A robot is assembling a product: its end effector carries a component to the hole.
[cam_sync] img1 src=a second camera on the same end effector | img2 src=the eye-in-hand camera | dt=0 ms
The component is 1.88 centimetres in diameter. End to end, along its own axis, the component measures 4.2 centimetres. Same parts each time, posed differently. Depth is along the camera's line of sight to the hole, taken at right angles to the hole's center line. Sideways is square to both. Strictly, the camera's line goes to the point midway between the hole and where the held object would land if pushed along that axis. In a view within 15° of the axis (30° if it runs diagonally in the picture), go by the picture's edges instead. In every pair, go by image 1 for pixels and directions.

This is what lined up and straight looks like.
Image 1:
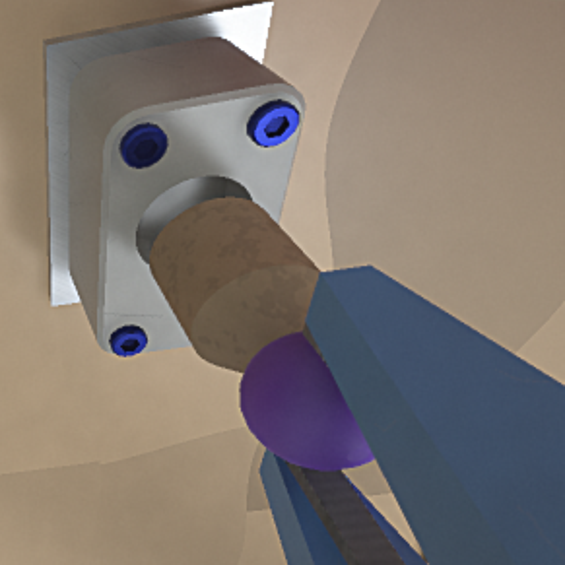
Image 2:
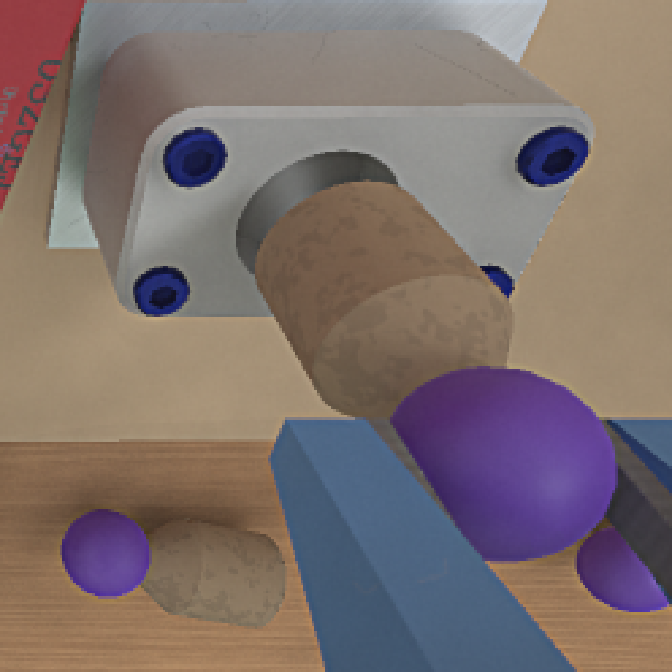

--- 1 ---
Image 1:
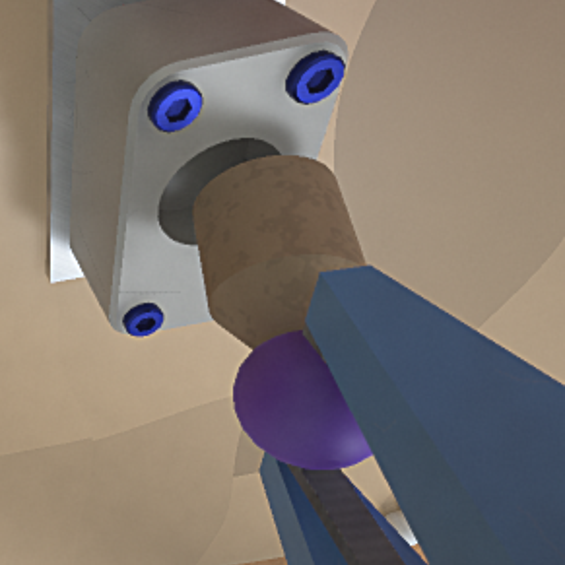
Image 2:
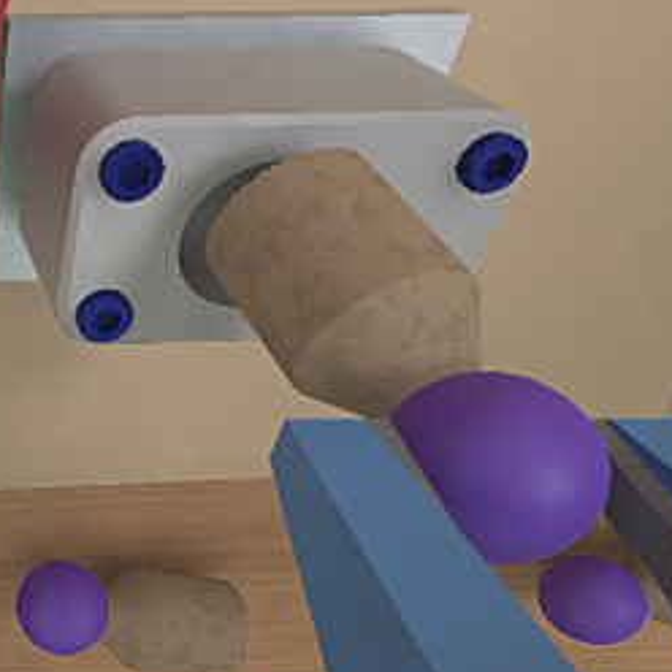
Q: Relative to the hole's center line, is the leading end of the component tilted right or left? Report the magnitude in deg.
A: right, 19°
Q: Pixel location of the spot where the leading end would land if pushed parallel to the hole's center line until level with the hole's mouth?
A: (250, 189)

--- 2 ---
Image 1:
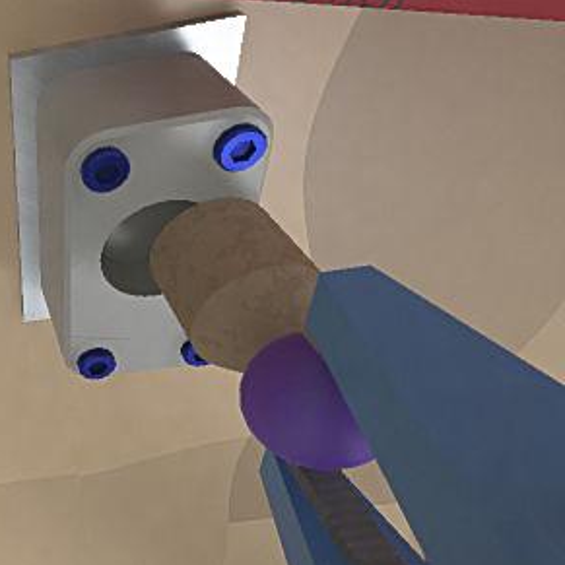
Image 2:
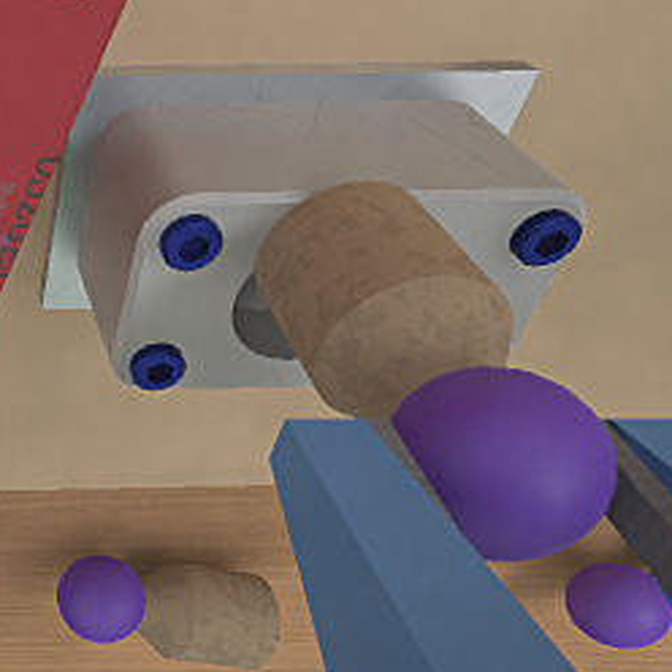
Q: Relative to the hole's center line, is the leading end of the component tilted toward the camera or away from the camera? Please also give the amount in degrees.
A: away, 1°
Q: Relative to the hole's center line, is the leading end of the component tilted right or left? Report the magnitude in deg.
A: left, 1°
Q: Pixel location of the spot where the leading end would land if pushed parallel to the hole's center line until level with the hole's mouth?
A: (207, 246)

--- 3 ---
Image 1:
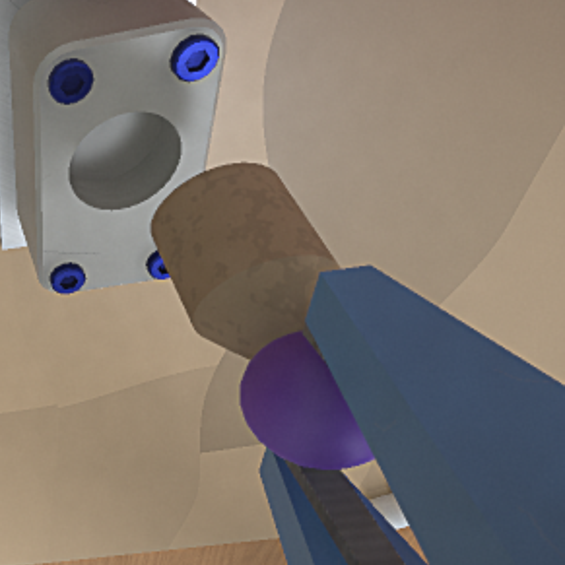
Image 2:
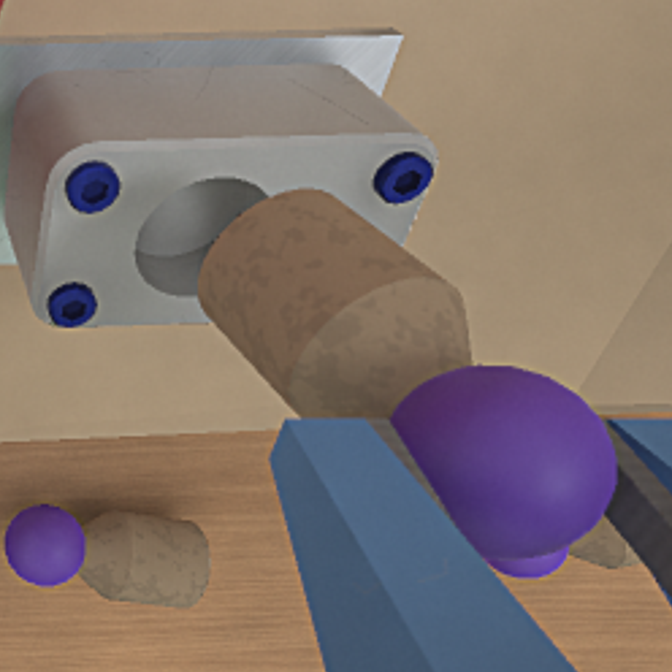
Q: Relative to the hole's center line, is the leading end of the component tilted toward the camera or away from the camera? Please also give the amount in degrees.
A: toward, 10°
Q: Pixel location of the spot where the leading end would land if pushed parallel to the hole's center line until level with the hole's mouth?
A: (173, 154)

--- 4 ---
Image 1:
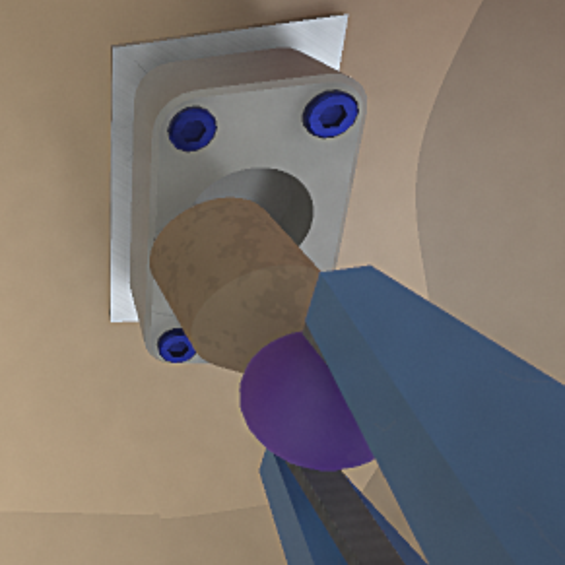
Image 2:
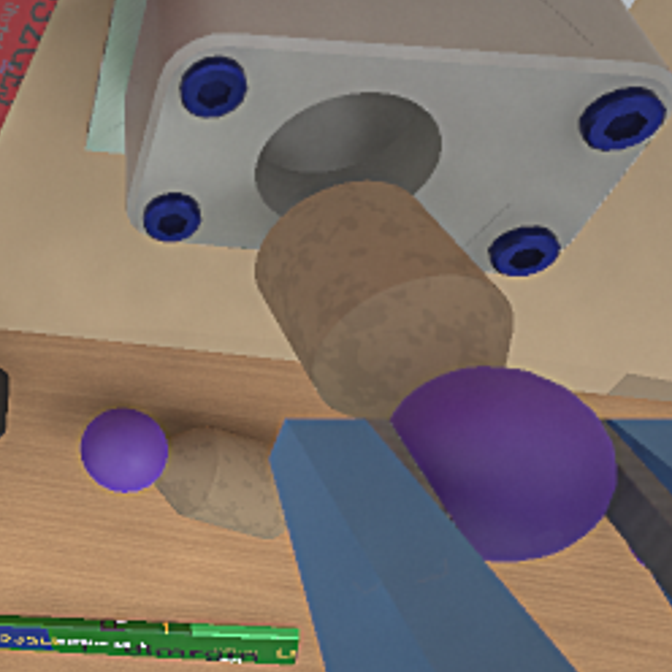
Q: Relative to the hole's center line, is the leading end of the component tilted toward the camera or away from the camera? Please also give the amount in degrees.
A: toward, 14°
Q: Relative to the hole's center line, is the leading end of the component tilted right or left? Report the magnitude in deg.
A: left, 4°
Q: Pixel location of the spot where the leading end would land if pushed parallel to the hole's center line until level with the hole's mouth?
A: (199, 230)

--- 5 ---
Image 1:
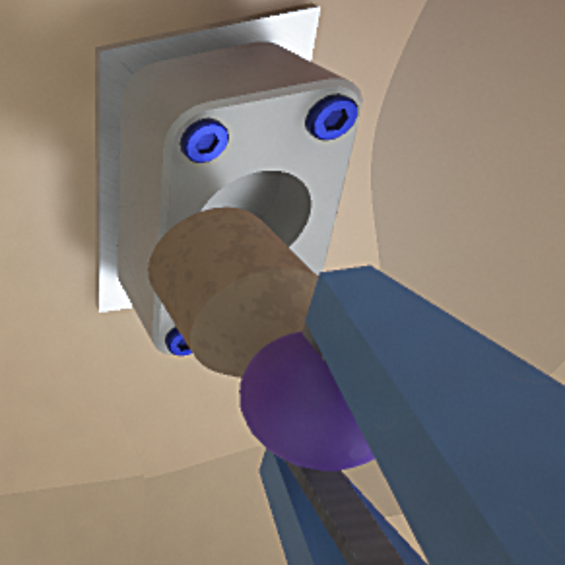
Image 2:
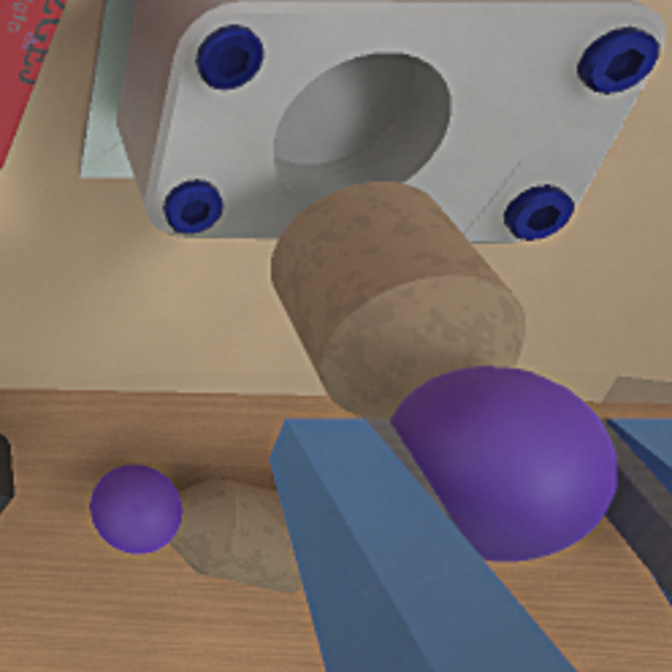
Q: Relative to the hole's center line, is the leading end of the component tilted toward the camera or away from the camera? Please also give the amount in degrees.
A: 0°
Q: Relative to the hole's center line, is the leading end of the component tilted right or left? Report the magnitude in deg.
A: 0°
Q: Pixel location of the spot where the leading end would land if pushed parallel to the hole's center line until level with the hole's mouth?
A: (186, 232)
